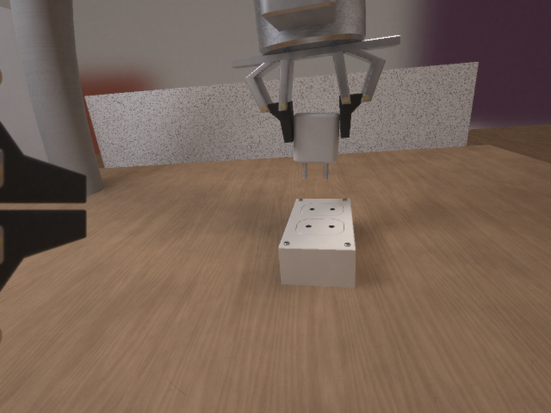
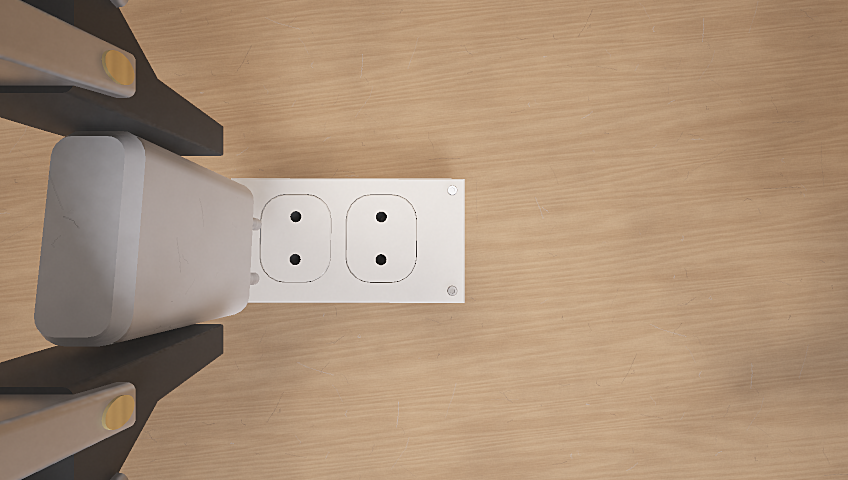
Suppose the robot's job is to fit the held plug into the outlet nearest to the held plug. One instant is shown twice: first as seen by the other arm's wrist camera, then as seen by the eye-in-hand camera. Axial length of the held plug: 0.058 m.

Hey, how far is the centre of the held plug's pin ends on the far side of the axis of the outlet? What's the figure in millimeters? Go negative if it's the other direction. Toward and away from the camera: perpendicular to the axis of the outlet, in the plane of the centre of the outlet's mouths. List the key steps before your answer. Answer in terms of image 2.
Image 2: tip at [255, 251], outlet at [295, 238]
Image 1: tip at [315, 179], outlet at [322, 209]
Let g be the gap along the axis, d the offset away from image 2's camera, and s the offset downward in image 2
s ≈ 6.0 mm
In image 2 it looks 12.6 mm out along the axis: 0.37 g + 0.93 d - 0.05 s = 12.6
In image 1 it looks 28.0 mm out along the axis: 0.93 g + 0.37 d + 0.04 s = 28.0
Solving: g = 28.9 mm, d = 2.4 mm
So: 2.4

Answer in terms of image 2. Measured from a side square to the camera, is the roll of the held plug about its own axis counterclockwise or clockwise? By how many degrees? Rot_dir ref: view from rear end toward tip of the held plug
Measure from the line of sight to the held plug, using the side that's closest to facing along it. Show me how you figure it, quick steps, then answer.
Across its tip, its midline runs from [253, 284] to [256, 218]
Square to the camera, that would run from [250, 284] to [260, 219]
So it's rolled about 6° counterclockwise
So: counterclockwise, 6°

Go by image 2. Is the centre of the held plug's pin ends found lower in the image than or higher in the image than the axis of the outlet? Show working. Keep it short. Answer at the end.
Tip at [255, 251], outlet at [295, 238]
Gap along the axis ≈ 29.0 mm
Pushed straight in, it lands at [289, 251]
Its miss has a component of 13.6 px down in the image
Scale that way ≈ 2.26 px/mm
Offset = 13.6 / 2.26 = 6.0 mm
So: lower

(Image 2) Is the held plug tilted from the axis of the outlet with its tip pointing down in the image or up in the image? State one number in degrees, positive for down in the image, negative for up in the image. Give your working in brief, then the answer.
Tip at [255, 251]
50 mm back along its center line: [123, 238]
If it were straight, that would be at [122, 251]
The difference has a component of 13.8 px up in the image
At about 5.07 px/mm, that's 13.8 / 5.07 = 2.7 mm
Its rear end leans asin(2.7 / 50) = 3° that way, so its tip points down in the image
So: 3

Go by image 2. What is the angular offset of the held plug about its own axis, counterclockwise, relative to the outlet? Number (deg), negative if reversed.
0
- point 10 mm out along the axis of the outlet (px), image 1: [322, 199]
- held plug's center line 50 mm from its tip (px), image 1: [316, 123]
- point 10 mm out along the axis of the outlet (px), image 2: [285, 237]
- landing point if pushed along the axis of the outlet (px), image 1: [316, 208]

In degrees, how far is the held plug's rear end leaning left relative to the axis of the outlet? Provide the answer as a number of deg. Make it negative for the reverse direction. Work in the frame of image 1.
-3

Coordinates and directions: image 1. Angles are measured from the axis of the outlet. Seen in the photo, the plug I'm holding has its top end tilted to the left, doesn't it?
No
